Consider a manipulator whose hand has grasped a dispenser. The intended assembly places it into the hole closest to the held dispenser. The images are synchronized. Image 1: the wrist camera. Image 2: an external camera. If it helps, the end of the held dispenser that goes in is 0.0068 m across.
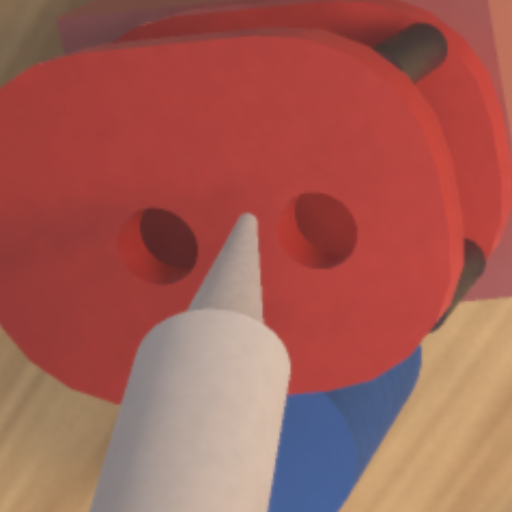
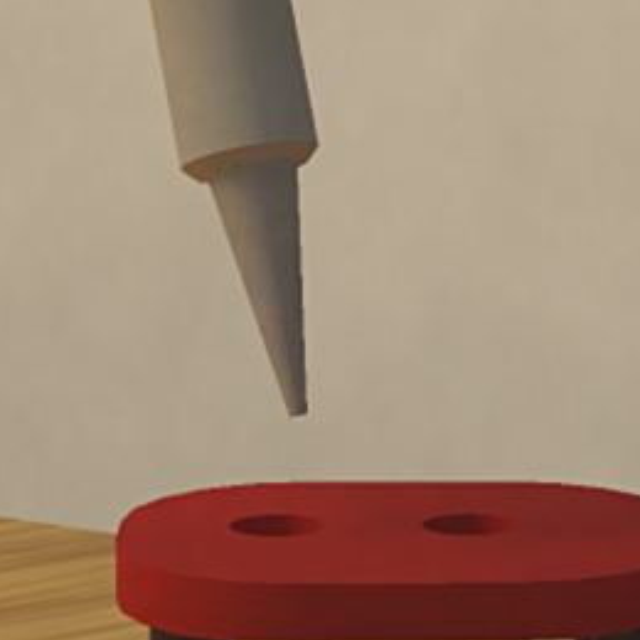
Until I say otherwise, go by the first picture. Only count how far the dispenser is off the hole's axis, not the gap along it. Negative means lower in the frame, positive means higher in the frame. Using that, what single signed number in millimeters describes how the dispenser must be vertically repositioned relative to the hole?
-3.9 mm
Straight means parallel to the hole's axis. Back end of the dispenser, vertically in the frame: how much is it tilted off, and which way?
16°, down
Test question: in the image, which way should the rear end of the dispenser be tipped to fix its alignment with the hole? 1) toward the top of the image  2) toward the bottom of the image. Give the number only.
1
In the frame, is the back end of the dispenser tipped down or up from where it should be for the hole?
down
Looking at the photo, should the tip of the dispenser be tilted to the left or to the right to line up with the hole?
To the right.
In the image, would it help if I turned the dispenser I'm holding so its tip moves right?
Yes
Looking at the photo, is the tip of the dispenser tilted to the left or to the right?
To the left.
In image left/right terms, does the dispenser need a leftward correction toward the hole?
No
